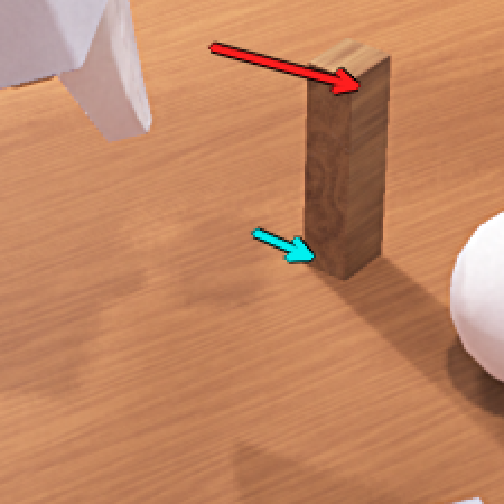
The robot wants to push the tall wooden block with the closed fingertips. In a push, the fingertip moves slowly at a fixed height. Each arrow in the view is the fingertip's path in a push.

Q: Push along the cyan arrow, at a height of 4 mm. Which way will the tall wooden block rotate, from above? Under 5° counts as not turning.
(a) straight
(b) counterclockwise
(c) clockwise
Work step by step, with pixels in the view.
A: The push goes from (256, 233) to (309, 256).
In the view, it goes mostly right.
The center of mass is at (345, 161). Projected to the push's height, it's at (342, 249).
The push's line passes below the center of mass.
Pushing right, below the center of mass, turns it counterclockwise.
Answer: b
